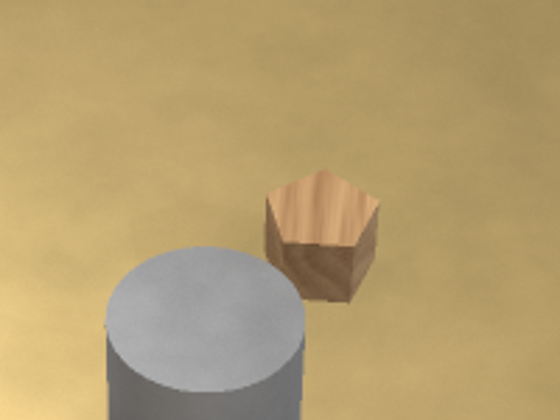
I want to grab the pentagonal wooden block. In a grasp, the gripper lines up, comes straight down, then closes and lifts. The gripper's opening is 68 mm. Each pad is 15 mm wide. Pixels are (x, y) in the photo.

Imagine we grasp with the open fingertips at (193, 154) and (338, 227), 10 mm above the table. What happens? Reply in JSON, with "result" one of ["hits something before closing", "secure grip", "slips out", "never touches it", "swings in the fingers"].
{"result": "hits something before closing"}
